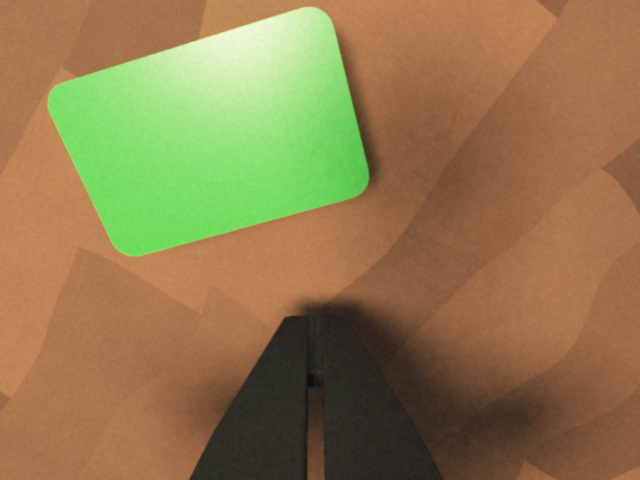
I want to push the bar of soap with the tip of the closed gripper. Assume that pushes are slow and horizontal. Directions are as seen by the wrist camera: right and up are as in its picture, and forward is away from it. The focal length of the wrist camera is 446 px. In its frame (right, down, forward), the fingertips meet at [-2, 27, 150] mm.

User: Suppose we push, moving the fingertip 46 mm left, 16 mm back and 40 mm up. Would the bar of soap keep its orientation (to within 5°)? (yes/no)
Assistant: no

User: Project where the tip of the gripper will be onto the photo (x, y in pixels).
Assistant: [162, 198]

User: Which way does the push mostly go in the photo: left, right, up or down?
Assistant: left

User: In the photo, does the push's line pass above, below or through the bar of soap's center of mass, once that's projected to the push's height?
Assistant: Below it

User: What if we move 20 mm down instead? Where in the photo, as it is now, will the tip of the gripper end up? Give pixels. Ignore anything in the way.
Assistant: [315, 381]

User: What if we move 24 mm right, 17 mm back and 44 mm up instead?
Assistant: [394, 185]

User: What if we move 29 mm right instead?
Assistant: [402, 321]

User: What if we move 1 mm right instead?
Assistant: [319, 321]

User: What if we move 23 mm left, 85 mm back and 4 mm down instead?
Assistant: [147, 458]

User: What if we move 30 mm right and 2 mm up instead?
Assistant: [405, 316]

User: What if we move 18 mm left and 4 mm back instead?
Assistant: [260, 324]
